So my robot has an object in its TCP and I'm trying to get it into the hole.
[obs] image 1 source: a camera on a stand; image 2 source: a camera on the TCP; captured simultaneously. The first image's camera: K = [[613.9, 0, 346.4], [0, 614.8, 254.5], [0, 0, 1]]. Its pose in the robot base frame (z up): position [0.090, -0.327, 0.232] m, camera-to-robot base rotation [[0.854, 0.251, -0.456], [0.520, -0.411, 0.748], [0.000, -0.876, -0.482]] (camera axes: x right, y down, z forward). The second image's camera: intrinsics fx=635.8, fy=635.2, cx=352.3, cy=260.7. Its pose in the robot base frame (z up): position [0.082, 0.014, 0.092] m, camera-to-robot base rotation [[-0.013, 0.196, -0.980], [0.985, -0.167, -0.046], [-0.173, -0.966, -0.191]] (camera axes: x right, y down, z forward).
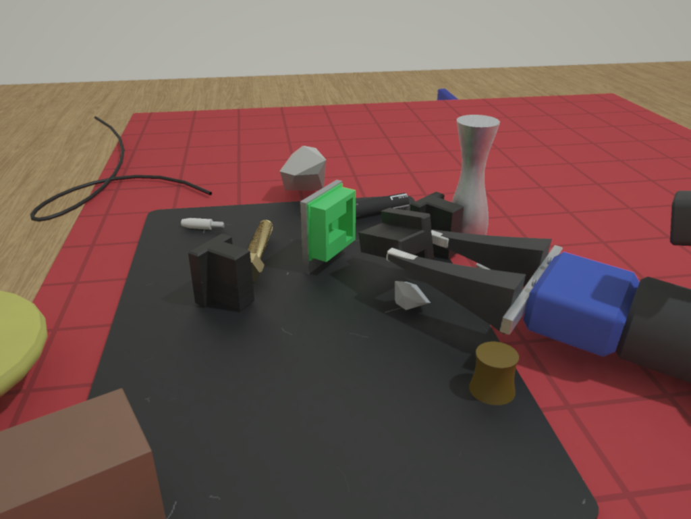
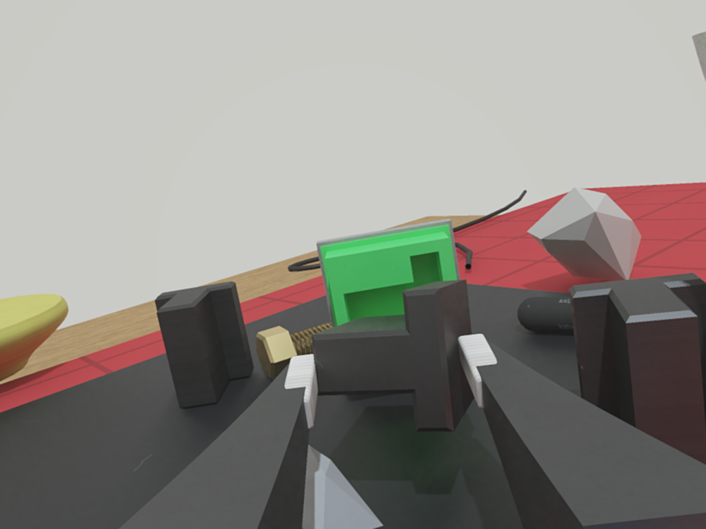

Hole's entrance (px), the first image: x=341, y=225
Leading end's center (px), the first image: x=375, y=235
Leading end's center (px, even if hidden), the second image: x=417, y=338
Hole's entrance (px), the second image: x=396, y=307
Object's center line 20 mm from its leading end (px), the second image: x=399, y=349
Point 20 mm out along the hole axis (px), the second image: x=400, y=325
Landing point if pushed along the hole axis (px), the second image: x=410, y=313
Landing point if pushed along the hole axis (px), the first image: x=344, y=226
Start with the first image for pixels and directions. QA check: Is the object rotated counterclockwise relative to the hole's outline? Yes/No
No
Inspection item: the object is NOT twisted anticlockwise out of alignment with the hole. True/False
True
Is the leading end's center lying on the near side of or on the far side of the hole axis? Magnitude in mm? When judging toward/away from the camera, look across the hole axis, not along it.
Far side, 5 mm
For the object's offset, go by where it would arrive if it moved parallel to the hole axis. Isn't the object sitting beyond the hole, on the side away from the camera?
Yes
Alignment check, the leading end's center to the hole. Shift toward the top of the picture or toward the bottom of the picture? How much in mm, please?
0 mm
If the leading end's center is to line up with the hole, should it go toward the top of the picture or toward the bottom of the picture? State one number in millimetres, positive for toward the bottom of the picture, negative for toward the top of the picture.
0
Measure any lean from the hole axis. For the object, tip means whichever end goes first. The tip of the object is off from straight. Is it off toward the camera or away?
away
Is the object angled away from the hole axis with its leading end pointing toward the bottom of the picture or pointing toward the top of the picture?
Down
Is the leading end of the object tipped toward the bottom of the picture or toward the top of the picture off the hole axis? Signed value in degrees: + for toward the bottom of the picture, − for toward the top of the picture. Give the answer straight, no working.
2
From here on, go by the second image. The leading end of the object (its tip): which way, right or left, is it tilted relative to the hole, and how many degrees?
Right, 15°
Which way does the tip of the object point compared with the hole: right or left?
Right
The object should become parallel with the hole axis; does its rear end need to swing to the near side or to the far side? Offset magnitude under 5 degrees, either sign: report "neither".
Far side
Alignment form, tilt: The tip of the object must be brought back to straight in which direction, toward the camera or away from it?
The tip must be brought back 14° toward the camera.
